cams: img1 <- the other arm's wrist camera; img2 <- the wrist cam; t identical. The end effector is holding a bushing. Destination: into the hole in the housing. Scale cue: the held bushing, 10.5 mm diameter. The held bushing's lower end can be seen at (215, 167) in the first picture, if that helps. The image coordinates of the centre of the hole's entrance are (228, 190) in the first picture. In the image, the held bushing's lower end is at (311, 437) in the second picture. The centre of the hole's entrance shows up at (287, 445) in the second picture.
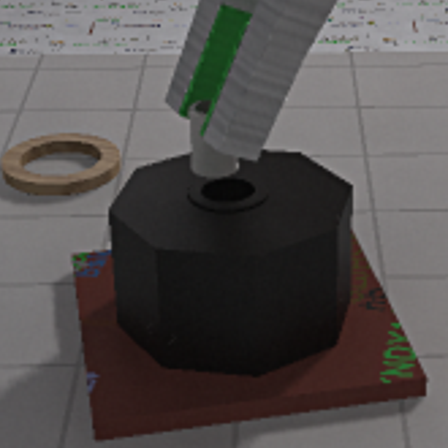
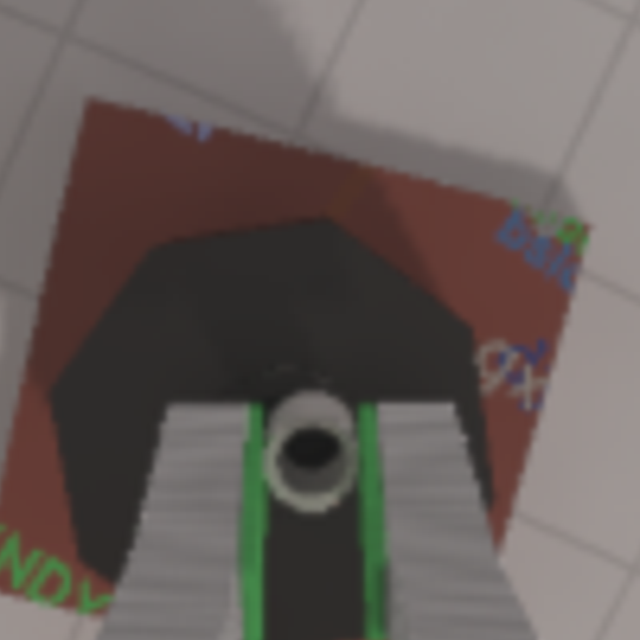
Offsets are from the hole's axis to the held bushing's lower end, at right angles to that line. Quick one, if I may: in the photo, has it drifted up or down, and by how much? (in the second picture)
Up, 1.8 mm
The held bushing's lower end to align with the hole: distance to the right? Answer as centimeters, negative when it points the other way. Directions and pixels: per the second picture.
-0.29
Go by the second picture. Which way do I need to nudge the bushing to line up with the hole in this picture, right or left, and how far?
Left, 2.9 mm
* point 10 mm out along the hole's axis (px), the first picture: (226, 150)
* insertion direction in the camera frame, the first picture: [-0.02, 0.88, 0.47]
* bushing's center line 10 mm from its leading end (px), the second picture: (311, 453)
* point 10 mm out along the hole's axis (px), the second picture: (285, 460)
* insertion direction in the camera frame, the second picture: [-0.01, -0.22, 0.98]
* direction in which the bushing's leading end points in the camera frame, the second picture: [-0.01, -0.22, 0.98]
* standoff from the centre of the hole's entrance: 0.48 cm
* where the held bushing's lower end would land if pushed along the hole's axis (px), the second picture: (311, 430)
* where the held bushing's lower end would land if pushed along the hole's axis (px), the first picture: (215, 186)
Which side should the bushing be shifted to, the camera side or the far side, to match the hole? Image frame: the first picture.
The camera side, 2.0 mm.
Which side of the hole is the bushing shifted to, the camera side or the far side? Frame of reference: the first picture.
The far side, 2.0 mm.
